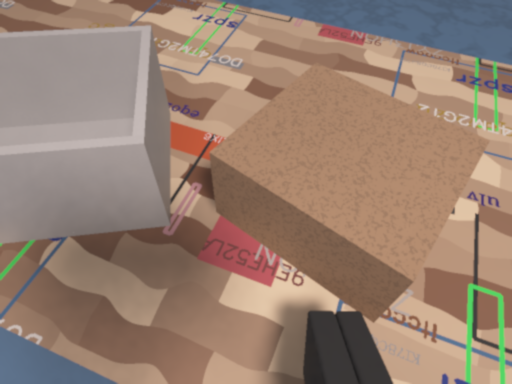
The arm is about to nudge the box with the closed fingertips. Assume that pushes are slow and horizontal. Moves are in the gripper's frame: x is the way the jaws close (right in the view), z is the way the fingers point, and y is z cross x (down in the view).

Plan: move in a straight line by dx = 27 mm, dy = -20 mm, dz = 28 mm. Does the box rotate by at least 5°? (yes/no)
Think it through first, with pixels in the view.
The push goes from (331, 342) to (389, 248).
In the view, it goes mostly up.
The center of mass is at (341, 179).
The push's line passes right of the center of mass.
Pushing up, right of the center of mass, turns it counterclockwise.
Answer: yes
